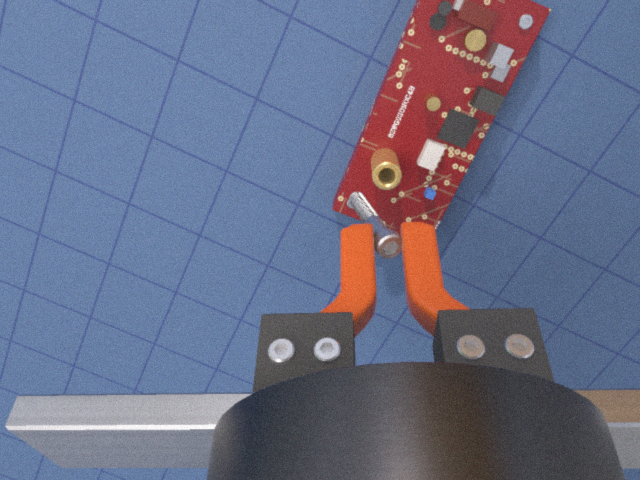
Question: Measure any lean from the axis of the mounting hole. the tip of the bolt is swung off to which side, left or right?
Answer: left

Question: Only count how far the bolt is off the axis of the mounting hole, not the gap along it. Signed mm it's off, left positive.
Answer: 9 mm

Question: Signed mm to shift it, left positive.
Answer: -9 mm

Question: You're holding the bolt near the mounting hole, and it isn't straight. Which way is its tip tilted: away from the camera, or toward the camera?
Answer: toward

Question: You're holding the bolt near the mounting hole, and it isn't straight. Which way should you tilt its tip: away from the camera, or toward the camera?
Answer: away

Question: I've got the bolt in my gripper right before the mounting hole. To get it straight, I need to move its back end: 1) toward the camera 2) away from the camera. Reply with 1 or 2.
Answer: 1

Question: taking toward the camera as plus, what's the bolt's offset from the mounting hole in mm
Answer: +4 mm

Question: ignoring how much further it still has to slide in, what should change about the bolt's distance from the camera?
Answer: make it farther

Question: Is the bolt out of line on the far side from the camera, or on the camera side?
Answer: On the camera side, 4 mm.
